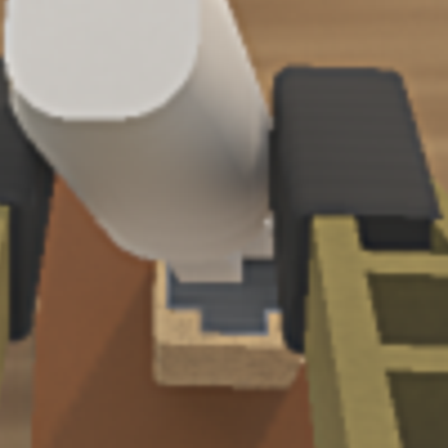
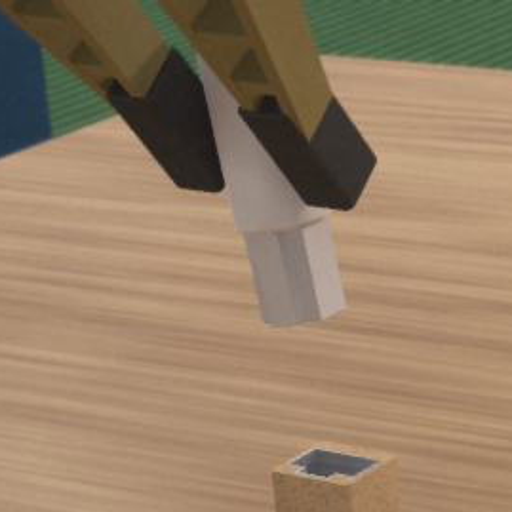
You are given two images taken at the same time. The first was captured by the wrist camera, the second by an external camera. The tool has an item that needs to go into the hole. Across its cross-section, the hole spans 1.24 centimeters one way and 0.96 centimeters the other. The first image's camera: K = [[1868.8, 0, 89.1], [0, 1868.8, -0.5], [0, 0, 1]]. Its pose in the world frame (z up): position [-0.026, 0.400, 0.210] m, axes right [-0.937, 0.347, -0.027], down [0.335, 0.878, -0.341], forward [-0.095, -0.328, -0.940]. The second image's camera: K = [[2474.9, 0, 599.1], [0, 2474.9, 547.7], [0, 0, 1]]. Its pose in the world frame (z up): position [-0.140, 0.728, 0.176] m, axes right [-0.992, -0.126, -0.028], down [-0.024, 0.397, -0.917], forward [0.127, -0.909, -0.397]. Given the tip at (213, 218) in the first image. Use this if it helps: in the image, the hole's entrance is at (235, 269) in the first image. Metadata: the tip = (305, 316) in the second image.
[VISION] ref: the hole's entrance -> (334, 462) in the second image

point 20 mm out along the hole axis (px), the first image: (246, 221)
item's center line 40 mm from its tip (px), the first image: (127, 68)
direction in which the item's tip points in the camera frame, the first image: [0.20, 0.35, 0.92]
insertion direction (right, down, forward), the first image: [0.03, 0.34, 0.94]
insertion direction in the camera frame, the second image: [0.03, 0.92, 0.40]
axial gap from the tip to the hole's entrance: 24.3 mm
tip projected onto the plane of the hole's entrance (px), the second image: (316, 461)
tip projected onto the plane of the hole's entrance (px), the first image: (204, 276)

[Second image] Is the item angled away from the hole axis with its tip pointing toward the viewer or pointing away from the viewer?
toward

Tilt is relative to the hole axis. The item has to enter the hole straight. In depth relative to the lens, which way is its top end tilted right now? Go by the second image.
Away from the lens

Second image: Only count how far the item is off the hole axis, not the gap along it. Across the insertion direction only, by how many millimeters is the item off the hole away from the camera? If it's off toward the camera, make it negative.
+1.1 mm

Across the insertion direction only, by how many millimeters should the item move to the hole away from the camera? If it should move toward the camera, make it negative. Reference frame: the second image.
-1.1 mm

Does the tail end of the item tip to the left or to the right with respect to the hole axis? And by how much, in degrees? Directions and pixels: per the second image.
left, 8 degrees

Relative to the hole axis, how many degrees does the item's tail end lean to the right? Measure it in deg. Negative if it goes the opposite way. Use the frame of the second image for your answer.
-8

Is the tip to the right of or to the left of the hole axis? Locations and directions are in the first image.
left

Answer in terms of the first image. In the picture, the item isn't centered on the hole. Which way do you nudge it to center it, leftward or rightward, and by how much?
Rightward, 3.0 mm
